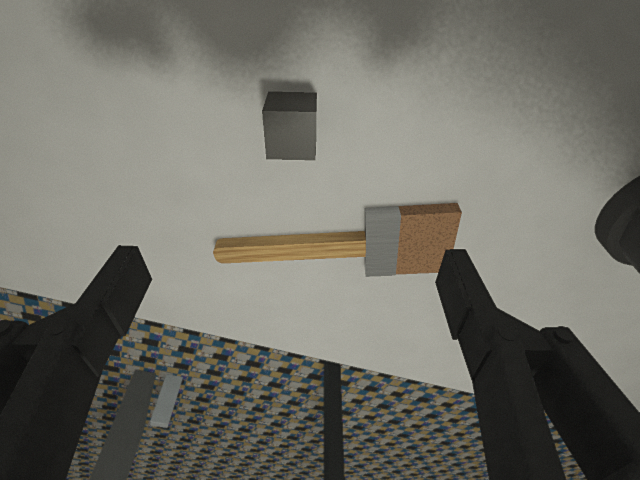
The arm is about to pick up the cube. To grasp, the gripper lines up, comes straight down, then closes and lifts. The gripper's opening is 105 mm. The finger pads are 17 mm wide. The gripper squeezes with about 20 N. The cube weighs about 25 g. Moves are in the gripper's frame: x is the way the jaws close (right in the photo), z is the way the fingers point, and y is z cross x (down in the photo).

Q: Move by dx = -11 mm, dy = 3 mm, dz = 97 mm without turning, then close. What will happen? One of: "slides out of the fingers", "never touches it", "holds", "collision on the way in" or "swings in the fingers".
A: never touches it
